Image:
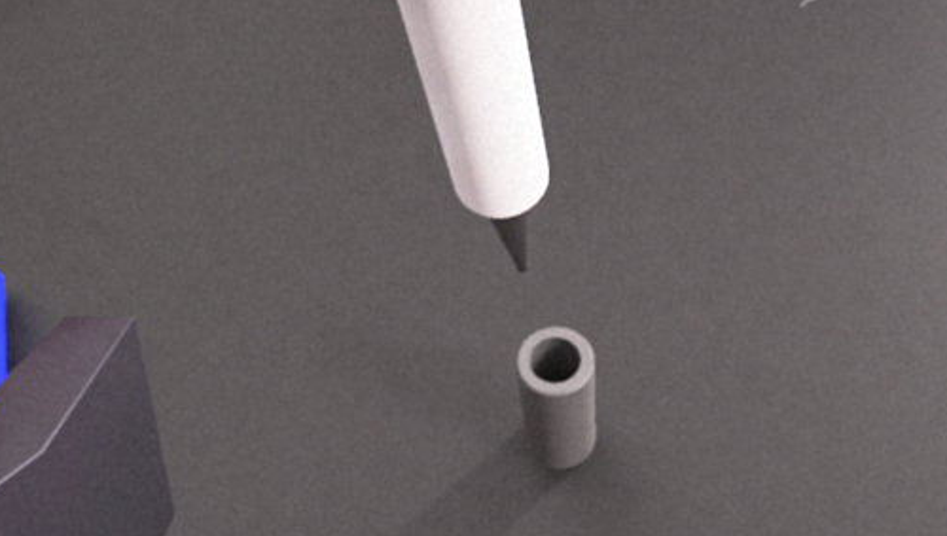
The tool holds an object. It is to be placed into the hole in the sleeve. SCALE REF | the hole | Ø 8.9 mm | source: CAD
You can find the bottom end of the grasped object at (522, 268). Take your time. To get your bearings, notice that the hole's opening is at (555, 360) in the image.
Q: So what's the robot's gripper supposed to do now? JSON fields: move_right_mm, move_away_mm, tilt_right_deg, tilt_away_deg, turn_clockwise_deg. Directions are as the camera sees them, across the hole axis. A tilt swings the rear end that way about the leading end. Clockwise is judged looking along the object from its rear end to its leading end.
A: {"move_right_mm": 3.9, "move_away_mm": -2.8, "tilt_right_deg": 3, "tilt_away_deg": 5, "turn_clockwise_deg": 0}
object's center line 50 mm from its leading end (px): (478, 84)
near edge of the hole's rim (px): (557, 383)
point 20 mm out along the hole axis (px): (550, 301)
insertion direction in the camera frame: [-0.02, 0.46, 0.89]
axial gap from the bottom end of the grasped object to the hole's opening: 2.6 cm
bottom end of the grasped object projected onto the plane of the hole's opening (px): (530, 347)
